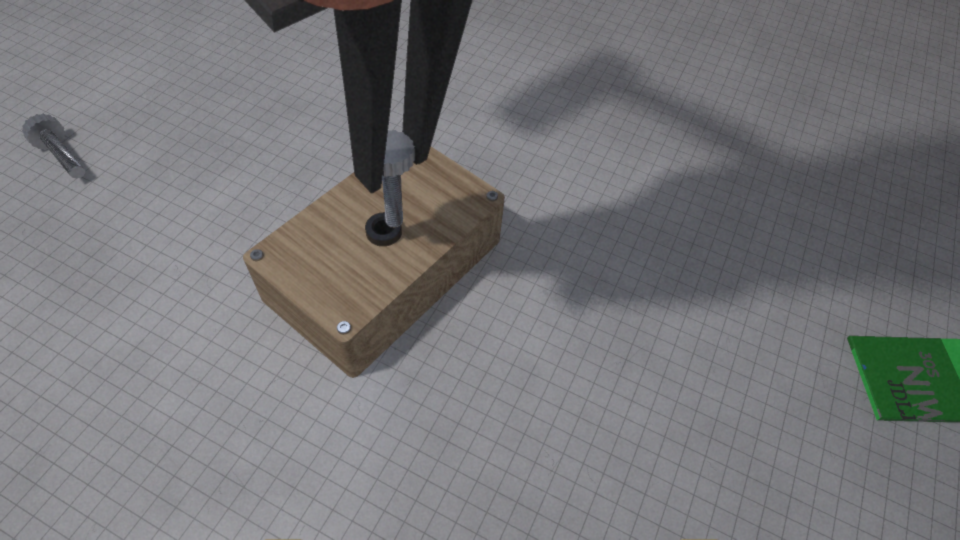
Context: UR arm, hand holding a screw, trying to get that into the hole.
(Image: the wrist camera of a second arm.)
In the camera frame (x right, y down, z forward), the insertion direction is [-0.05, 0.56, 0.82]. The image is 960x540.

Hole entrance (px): [383, 225]
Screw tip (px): [394, 221]
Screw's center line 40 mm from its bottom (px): [390, 156]
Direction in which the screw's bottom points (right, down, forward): [-0.07, 0.58, 0.81]
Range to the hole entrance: 29.5 cm
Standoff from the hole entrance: 8 mm
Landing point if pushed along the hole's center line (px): [395, 231]
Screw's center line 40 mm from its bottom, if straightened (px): [388, 157]
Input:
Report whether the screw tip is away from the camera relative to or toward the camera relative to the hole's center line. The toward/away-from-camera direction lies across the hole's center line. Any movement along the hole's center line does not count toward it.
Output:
Toward
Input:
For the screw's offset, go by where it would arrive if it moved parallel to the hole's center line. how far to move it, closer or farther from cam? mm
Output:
farther, 4 mm
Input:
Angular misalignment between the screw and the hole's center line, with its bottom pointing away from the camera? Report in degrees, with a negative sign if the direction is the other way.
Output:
-1
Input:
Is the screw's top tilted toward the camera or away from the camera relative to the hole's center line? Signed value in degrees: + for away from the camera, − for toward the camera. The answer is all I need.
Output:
+1
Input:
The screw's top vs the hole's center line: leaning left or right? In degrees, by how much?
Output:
Right, 1 degree
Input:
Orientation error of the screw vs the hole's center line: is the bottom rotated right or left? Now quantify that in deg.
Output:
Left, 1 degree
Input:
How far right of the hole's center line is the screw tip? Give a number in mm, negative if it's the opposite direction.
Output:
+5
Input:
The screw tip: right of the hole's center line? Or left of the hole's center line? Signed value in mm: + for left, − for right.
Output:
-5
